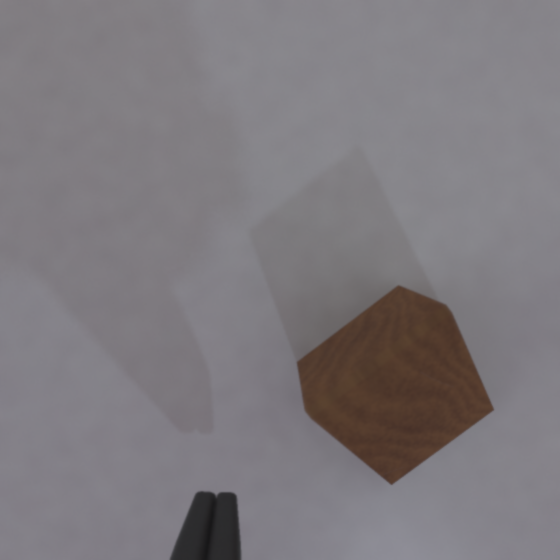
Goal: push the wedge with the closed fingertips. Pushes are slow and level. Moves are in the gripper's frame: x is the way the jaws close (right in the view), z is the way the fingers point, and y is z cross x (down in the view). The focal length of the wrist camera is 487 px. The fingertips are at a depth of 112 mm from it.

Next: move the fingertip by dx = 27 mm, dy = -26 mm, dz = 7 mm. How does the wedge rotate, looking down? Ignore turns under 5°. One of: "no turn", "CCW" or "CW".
CW

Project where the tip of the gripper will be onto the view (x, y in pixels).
(337, 402)

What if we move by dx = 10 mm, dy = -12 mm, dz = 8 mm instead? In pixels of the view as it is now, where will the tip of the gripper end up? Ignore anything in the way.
(264, 448)

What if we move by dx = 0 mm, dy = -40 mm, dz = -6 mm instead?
(211, 376)

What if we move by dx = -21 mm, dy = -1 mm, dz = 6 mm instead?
(133, 488)

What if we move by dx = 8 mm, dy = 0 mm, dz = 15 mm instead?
(253, 466)
